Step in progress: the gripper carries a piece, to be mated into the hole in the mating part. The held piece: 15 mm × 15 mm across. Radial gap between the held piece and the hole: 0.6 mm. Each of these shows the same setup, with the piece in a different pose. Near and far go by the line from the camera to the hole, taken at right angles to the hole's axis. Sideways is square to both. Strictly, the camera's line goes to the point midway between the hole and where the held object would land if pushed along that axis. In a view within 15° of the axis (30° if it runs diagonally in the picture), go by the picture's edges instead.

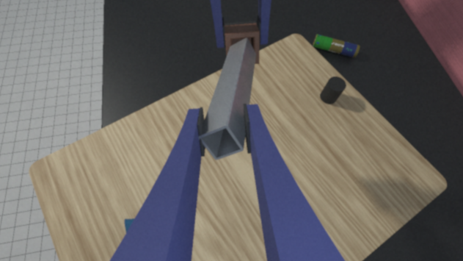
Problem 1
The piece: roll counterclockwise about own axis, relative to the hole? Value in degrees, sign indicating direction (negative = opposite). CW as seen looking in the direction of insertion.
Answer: 27

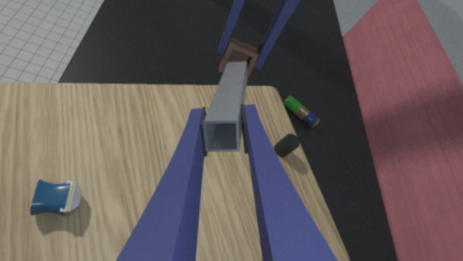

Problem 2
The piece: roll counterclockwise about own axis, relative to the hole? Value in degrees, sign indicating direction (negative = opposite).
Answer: 25

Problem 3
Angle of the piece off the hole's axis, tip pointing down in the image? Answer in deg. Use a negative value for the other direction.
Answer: 2

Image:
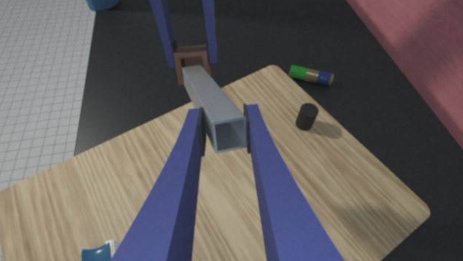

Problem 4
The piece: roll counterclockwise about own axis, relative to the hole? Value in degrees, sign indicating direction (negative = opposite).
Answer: -1

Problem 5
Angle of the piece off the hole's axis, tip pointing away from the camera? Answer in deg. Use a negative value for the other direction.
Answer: 8

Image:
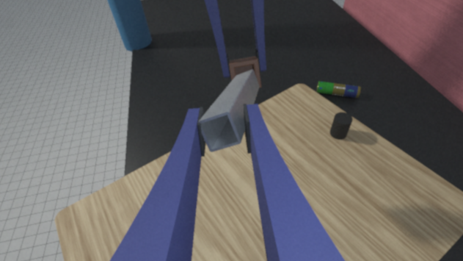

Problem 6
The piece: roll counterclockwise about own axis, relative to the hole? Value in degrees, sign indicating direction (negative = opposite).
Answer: 12

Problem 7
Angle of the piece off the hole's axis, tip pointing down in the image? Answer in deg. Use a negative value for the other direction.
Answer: -1
